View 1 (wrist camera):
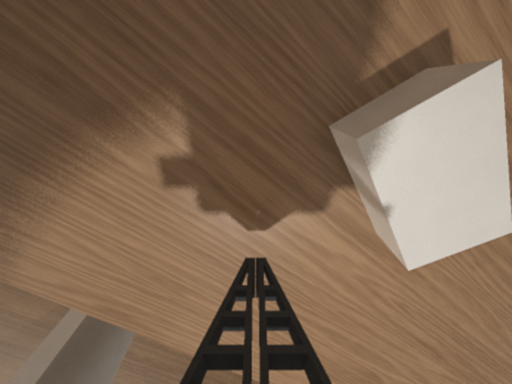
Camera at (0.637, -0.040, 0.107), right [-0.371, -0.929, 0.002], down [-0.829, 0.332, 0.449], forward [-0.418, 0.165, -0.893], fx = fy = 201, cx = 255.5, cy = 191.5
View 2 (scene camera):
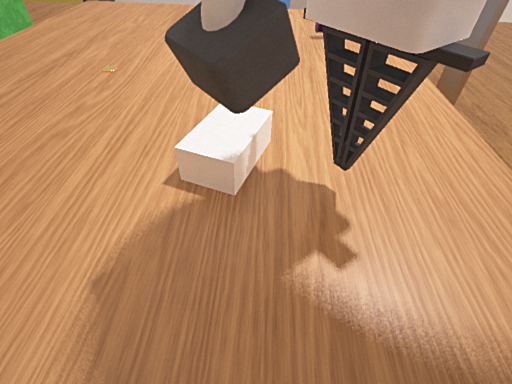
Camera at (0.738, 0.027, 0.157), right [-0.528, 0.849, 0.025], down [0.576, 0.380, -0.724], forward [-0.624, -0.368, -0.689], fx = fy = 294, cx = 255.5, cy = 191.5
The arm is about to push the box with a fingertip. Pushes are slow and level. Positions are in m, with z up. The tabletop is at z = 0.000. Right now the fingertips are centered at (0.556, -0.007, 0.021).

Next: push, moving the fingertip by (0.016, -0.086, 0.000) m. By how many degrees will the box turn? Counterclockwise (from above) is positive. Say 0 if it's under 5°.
0

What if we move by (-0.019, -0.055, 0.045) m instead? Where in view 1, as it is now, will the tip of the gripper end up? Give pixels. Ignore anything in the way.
(413, 347)
